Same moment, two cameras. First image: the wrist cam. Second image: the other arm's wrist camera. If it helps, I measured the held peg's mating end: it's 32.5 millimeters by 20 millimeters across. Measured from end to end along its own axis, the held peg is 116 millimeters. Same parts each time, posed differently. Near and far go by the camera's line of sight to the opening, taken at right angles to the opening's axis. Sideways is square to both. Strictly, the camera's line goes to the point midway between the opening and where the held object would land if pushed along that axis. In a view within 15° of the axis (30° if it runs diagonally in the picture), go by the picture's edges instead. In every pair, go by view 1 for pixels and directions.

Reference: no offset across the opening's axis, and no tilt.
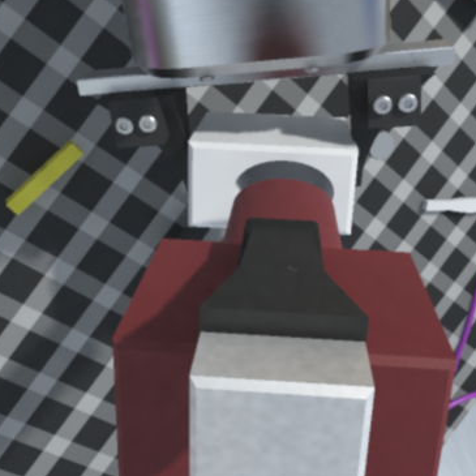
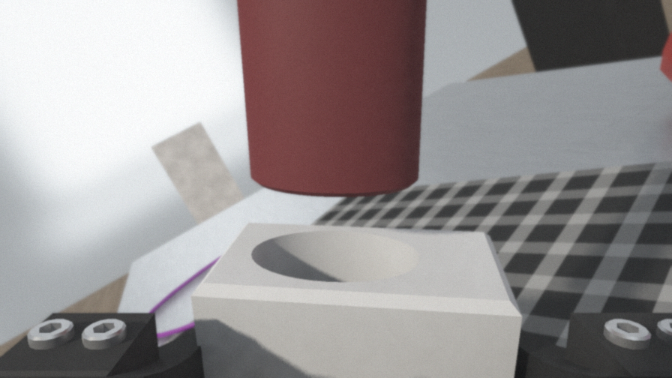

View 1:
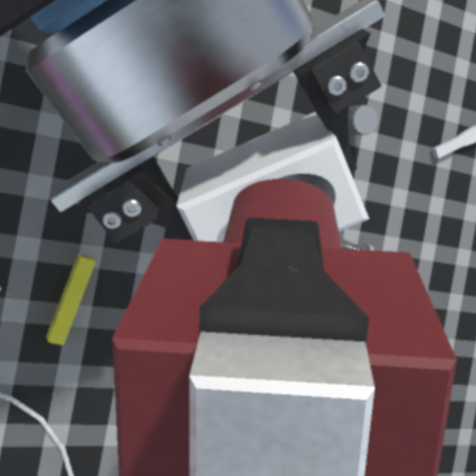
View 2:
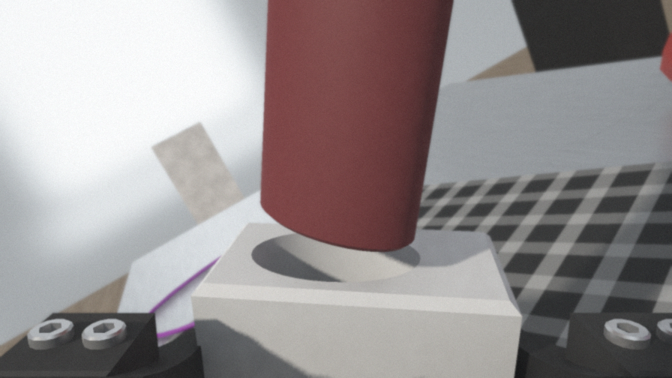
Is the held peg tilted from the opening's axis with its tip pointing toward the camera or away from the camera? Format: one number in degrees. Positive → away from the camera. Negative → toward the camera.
-1

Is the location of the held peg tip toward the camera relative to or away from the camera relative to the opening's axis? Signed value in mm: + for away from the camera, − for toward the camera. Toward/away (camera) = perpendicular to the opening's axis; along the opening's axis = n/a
-3.9

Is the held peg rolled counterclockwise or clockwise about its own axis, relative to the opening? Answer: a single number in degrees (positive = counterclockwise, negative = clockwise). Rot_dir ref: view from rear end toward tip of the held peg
-26
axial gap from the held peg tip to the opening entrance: 8.9 mm

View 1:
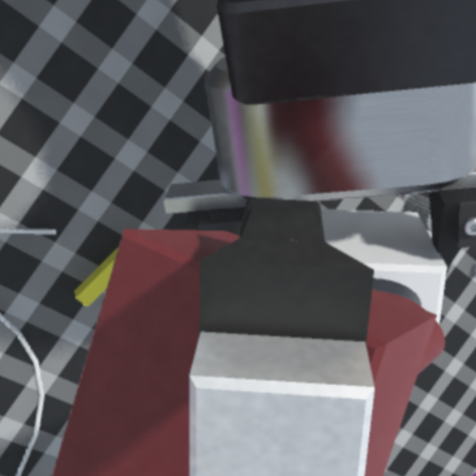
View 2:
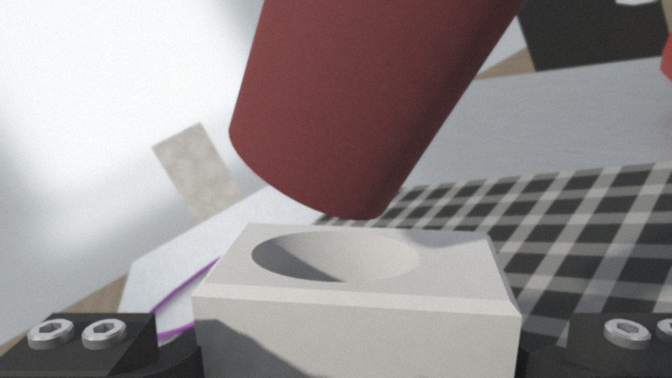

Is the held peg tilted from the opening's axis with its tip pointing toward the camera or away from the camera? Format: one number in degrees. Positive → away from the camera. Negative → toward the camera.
+29

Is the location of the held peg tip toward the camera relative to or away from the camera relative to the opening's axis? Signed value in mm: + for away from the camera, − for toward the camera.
-2.7

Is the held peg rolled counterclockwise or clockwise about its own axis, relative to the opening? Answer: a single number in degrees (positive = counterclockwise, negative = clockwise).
-12
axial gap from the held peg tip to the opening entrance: 19.5 mm

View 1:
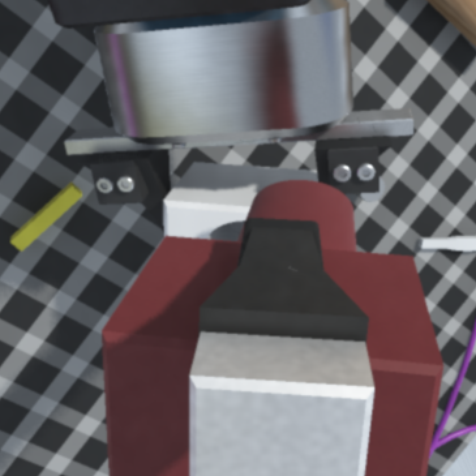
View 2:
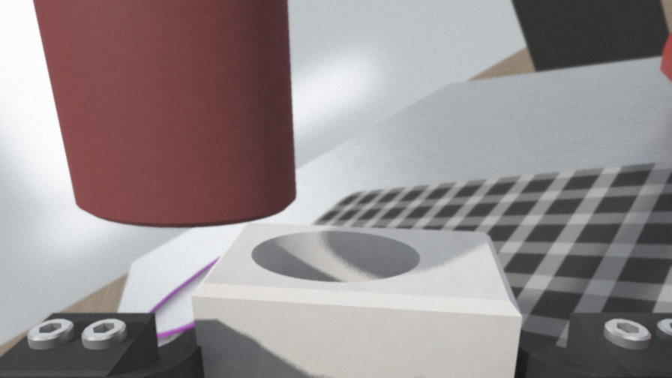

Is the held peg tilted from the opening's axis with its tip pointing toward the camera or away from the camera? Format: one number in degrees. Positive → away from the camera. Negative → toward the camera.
0

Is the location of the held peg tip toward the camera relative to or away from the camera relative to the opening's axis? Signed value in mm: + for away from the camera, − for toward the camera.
-27.6

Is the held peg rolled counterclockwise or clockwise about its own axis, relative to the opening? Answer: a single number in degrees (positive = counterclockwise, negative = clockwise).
0
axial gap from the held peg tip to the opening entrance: 20.1 mm

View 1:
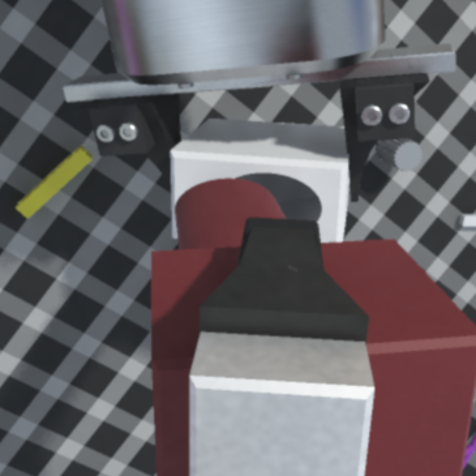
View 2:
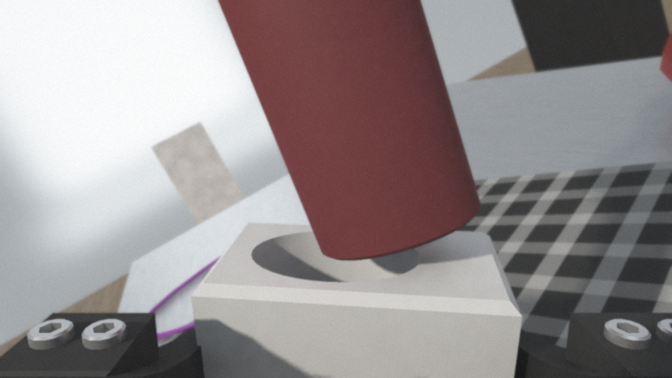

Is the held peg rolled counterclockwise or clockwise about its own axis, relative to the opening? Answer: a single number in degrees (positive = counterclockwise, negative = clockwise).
0
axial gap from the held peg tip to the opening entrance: 5.7 mm

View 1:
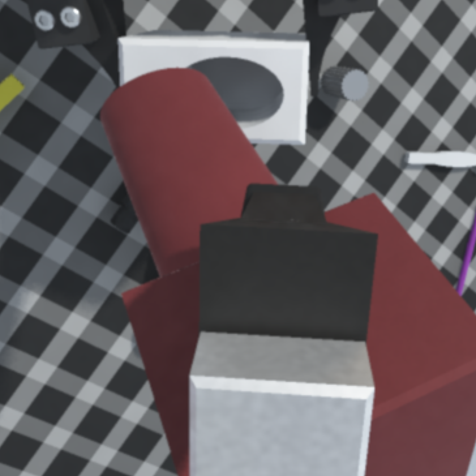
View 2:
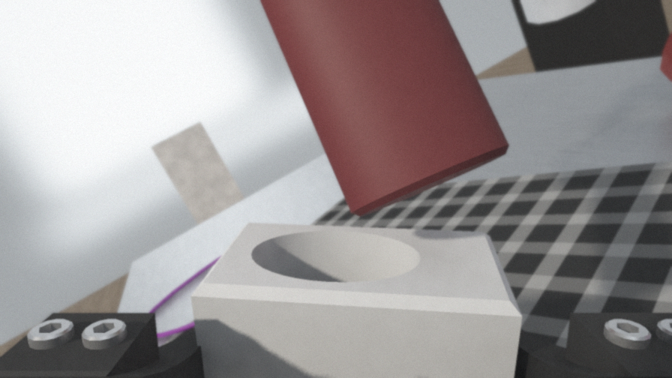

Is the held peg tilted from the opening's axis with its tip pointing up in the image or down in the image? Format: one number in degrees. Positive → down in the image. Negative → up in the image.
-22

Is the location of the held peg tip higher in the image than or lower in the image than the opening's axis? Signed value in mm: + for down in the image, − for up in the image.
-0.3

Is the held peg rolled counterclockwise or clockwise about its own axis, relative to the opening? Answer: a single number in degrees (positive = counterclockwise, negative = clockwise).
+13
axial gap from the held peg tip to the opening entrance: 15.4 mm
